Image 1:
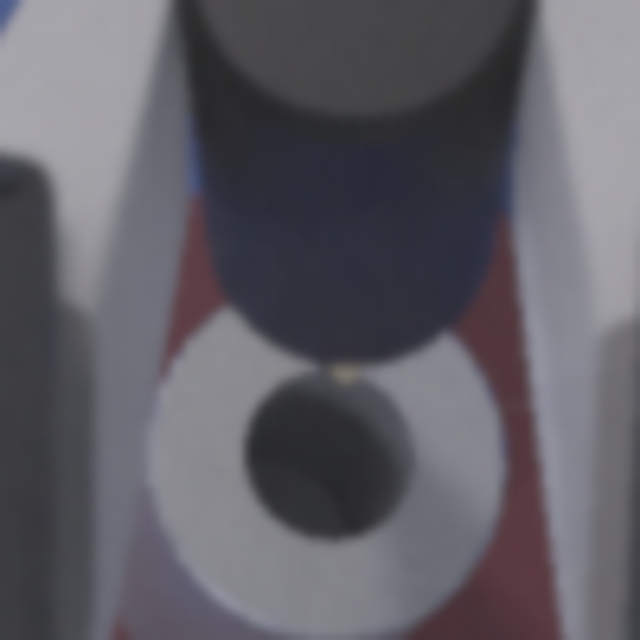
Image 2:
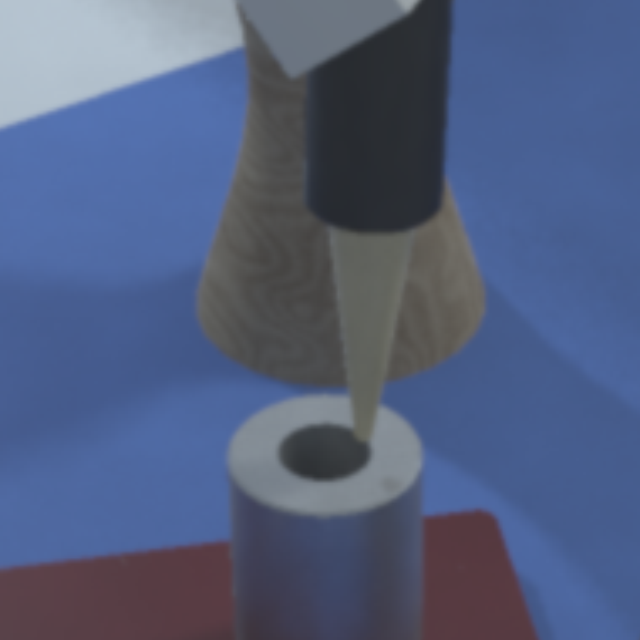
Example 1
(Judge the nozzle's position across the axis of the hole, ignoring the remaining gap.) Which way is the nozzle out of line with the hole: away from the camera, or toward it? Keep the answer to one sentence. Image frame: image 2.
It is out of line toward the camera.
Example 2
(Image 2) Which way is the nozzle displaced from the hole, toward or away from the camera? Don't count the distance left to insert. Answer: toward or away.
toward
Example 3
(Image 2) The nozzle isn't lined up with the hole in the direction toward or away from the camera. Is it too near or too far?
Too near
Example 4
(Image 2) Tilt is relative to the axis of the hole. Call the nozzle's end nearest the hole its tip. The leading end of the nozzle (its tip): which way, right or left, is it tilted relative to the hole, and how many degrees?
Left, 3°
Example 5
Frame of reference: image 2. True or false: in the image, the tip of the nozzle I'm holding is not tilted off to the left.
False
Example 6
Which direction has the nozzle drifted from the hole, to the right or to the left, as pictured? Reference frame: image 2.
It has drifted to the right.
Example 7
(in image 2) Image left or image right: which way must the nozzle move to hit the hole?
Image left
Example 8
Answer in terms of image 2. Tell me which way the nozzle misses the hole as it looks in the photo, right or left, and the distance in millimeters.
Right, 4.9 millimeters
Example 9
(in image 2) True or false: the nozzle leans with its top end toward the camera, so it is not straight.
False
